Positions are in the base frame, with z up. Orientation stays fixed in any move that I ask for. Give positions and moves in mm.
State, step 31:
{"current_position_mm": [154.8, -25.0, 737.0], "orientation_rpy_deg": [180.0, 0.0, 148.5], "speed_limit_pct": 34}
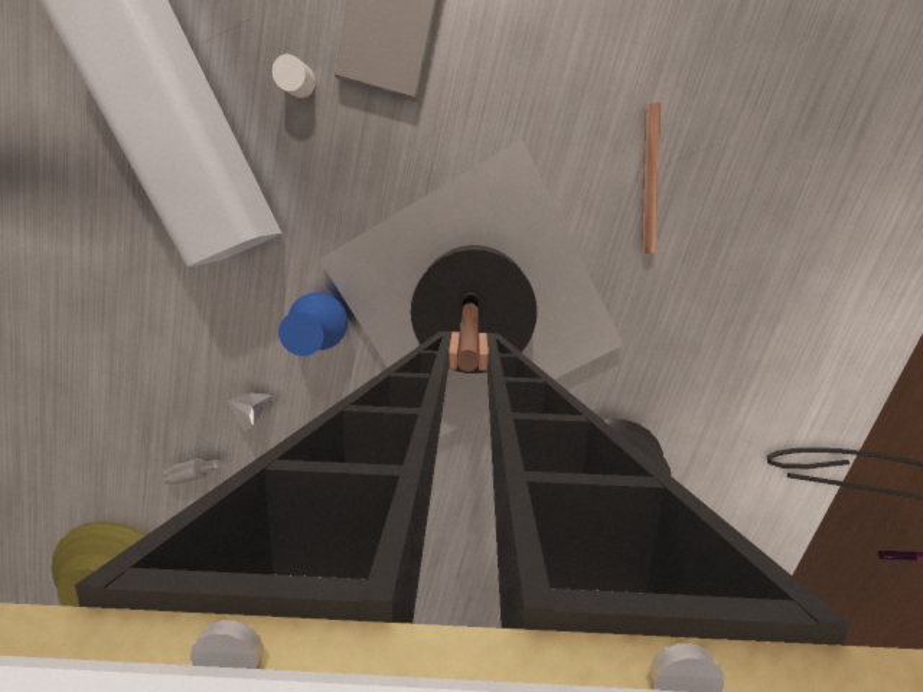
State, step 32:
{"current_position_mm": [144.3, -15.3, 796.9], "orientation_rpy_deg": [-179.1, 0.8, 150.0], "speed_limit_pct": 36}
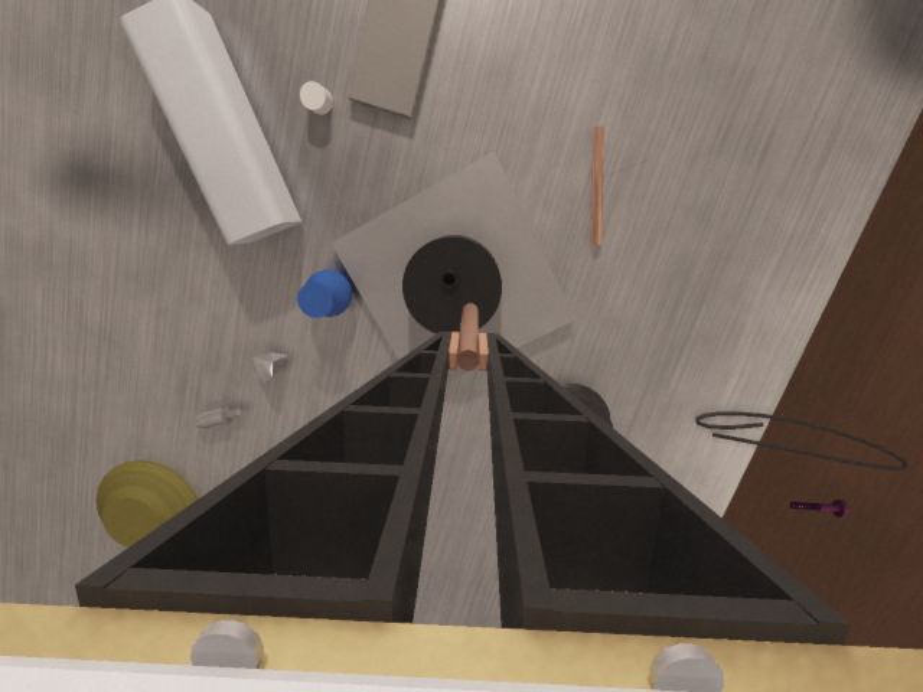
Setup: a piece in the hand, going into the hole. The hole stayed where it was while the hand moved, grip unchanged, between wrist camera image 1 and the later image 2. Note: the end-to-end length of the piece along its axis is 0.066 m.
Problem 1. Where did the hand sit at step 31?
[154.8, -25.0, 737.0]
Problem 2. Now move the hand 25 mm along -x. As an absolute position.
[119.3, -15.3, 796.9]
